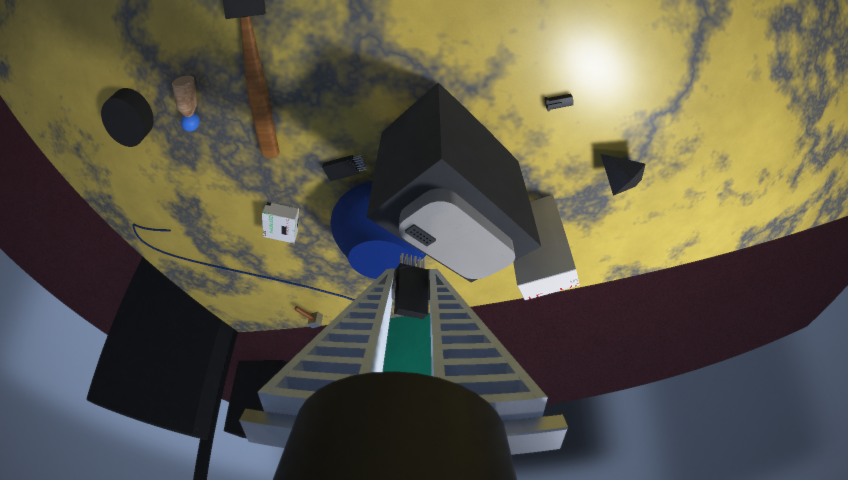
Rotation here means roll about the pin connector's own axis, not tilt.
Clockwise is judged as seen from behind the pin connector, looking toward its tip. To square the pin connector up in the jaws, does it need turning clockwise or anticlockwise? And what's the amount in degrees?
anticlockwise, 23°

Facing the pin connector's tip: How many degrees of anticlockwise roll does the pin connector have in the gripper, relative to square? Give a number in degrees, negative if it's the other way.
23
